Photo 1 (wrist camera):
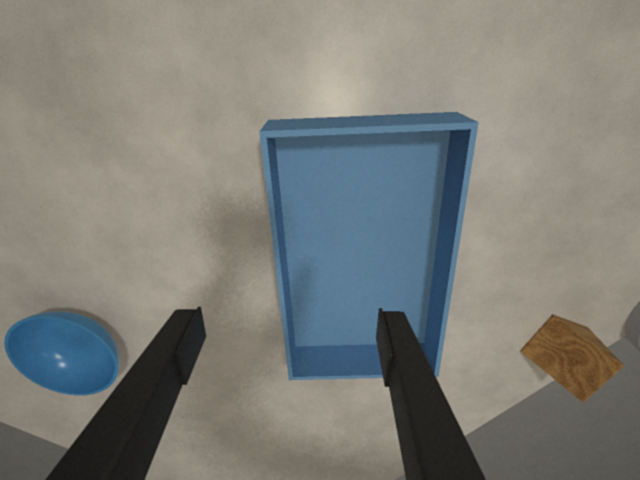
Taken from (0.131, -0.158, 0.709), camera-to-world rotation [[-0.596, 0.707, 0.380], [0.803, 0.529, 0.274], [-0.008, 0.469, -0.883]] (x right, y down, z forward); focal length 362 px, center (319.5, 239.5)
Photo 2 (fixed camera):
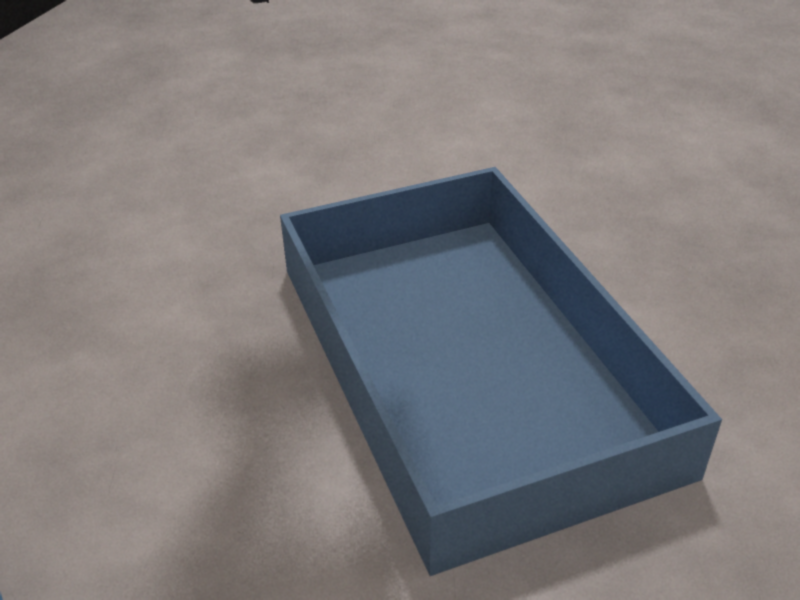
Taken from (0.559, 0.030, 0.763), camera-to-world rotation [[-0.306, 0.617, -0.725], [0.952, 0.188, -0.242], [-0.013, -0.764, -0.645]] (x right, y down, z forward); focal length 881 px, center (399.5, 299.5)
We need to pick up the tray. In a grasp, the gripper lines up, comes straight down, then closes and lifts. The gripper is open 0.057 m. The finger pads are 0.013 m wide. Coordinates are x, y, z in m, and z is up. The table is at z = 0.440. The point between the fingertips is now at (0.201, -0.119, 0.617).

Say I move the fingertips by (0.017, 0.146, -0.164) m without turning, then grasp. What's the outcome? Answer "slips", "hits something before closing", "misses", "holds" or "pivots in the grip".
holds

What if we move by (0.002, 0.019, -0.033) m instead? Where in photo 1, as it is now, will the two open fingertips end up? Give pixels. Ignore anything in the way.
(263, 294) and (397, 295)

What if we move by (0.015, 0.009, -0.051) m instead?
(237, 277) and (356, 278)

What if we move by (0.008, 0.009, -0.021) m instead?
(230, 308) and (374, 309)

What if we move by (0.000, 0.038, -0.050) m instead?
(305, 289) and (424, 290)

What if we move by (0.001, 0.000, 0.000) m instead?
(202, 323) and (375, 324)

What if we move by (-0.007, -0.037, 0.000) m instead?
(103, 248) and (296, 249)

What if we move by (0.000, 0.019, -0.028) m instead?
(265, 297) and (403, 298)

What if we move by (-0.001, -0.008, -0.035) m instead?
(213, 252) and (353, 254)
